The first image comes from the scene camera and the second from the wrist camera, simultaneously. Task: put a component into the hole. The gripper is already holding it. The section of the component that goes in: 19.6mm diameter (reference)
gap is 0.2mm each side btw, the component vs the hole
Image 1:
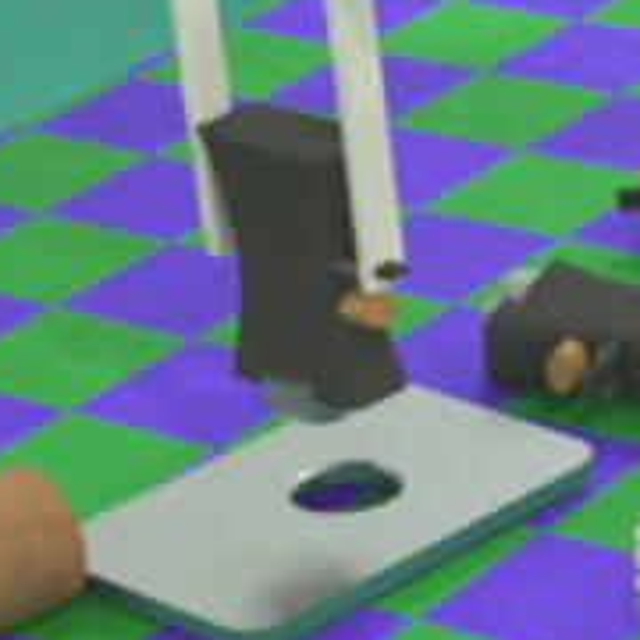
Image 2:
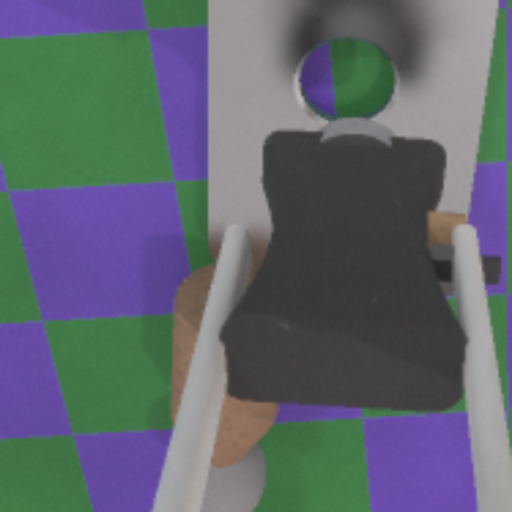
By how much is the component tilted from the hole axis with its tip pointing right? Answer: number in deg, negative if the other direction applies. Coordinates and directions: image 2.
1

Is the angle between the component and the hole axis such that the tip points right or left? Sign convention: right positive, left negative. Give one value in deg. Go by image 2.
1

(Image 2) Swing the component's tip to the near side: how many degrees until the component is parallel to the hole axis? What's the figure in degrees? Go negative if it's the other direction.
-1

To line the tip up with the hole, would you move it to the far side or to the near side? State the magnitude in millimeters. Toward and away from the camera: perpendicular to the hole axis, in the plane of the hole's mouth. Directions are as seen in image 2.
Near side, 5.1 mm

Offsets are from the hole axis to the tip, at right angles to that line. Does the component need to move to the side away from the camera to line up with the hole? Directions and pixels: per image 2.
No
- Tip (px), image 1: (324, 410)
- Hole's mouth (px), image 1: (345, 486)
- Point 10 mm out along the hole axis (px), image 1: (340, 436)
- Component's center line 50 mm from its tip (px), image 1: (287, 142)
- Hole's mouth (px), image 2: (347, 84)
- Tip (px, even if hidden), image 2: (354, 151)
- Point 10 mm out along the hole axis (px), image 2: (346, 108)
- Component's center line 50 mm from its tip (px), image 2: (344, 352)
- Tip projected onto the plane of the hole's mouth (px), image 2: (355, 106)
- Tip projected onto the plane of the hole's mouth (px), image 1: (334, 500)

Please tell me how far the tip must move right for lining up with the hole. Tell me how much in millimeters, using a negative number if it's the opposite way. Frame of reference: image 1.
2.4

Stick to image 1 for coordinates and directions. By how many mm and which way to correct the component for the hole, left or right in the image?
2.4 mm right
